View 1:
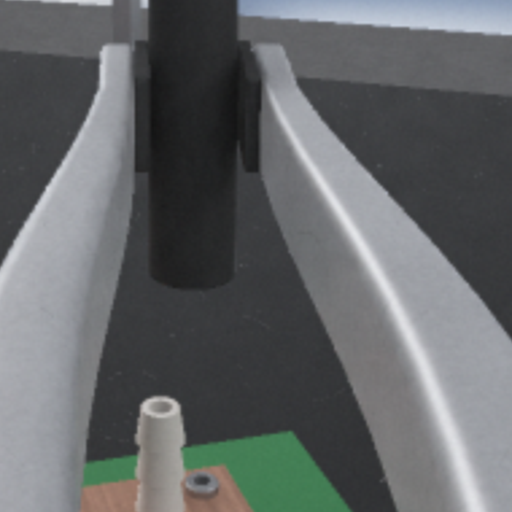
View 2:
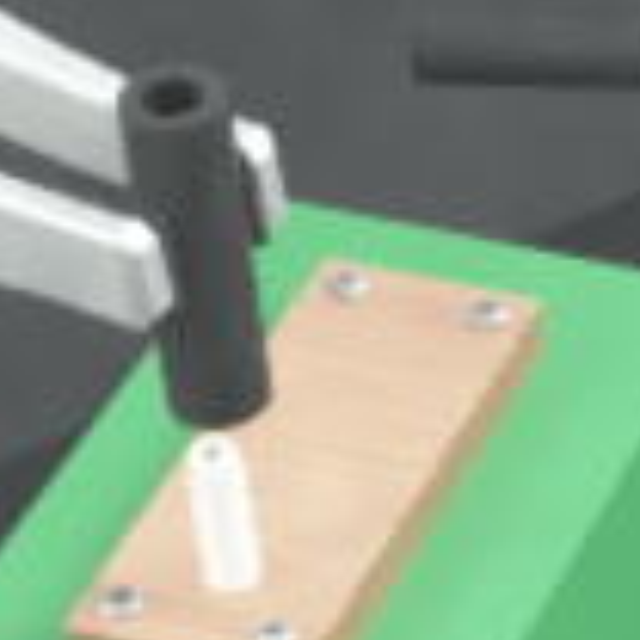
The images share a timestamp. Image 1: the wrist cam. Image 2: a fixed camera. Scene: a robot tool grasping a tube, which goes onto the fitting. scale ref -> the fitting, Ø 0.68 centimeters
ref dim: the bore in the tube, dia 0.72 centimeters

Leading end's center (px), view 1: (192, 272)
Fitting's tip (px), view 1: (160, 407)
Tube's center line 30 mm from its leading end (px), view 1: (192, 66)
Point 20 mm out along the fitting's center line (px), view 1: (160, 267)
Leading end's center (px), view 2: (220, 398)
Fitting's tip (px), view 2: (211, 453)
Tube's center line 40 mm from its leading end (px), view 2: (177, 129)
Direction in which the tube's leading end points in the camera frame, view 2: [-0.03, 0.77, 0.64]
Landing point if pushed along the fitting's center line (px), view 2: (236, 497)
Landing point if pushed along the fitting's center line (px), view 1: (191, 377)

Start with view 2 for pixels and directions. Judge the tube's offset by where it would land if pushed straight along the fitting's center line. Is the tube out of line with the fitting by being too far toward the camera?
Yes

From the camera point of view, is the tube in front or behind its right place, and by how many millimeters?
In front, 9 mm

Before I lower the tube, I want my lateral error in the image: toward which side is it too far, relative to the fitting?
The right.
